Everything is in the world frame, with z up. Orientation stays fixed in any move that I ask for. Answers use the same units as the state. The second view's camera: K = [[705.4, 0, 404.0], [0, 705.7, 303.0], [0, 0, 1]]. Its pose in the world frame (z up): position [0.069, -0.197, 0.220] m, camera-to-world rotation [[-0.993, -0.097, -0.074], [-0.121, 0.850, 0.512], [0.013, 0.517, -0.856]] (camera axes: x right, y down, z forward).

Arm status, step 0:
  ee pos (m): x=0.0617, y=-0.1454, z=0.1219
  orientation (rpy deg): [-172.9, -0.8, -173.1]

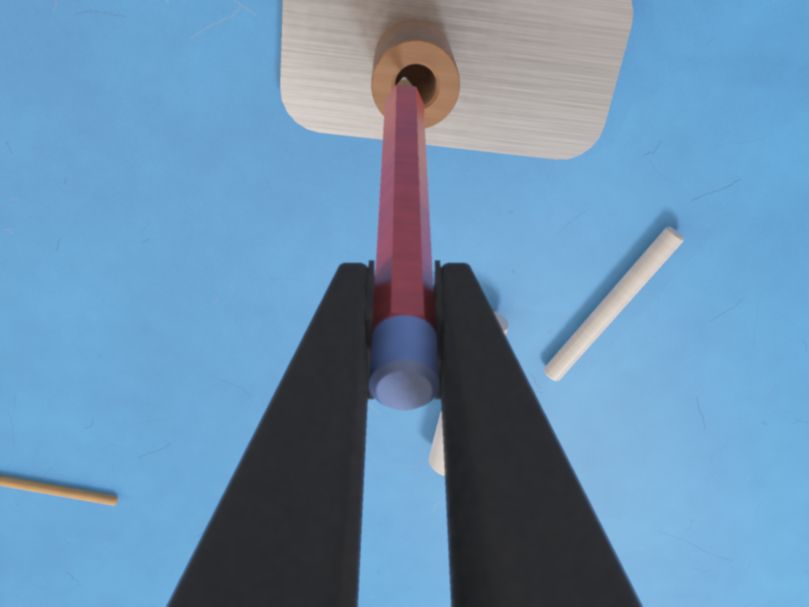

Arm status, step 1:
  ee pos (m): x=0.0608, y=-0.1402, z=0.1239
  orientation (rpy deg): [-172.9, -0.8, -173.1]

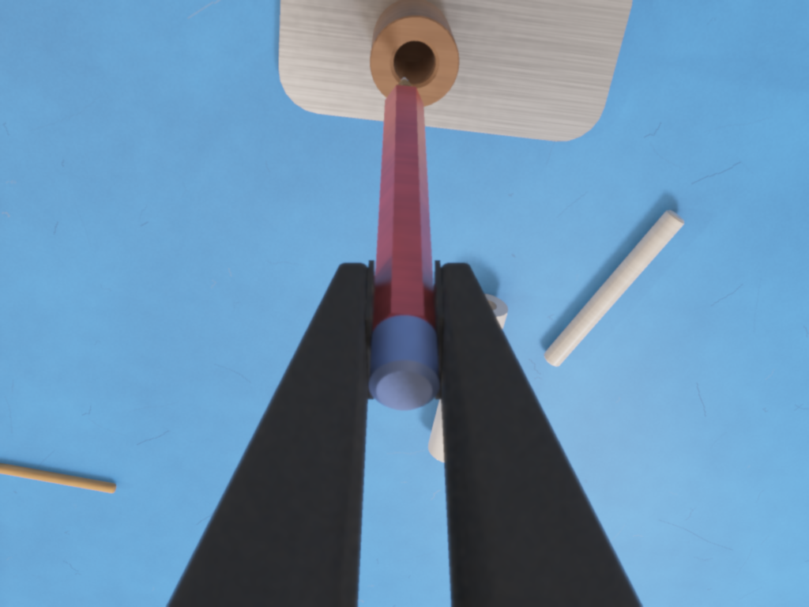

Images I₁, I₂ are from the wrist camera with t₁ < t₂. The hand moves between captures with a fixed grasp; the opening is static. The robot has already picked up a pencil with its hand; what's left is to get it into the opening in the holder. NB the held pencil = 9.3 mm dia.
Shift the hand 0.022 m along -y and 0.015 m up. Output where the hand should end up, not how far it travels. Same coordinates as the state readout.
x=0.0608, y=-0.1622, z=0.1389
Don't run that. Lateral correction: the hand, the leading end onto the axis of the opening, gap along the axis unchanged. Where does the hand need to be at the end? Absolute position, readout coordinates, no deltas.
x=0.0585, y=-0.1435, z=0.1239
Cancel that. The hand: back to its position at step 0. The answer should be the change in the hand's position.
x=0.0009, y=-0.0052, z=-0.0020
